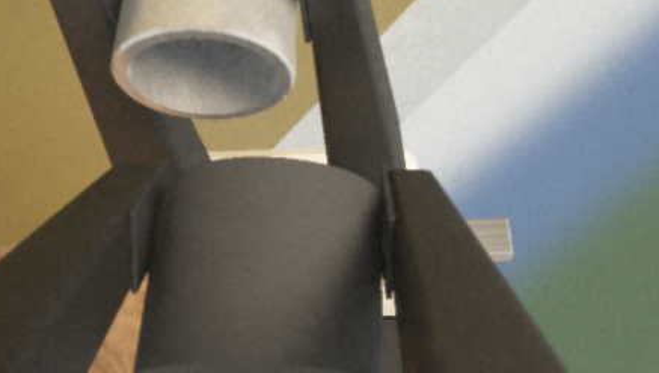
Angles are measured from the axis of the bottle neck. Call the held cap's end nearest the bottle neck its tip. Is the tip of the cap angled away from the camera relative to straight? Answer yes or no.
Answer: no
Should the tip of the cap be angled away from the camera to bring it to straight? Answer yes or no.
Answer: yes
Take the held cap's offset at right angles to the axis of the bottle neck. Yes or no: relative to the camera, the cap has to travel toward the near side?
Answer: Yes
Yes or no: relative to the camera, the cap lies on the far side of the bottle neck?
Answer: Yes
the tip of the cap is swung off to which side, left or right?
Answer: right
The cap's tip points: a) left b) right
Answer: b
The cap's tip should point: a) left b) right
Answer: a
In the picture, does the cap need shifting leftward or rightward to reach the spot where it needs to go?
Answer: It needs shifting leftward.
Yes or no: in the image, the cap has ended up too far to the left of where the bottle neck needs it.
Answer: No
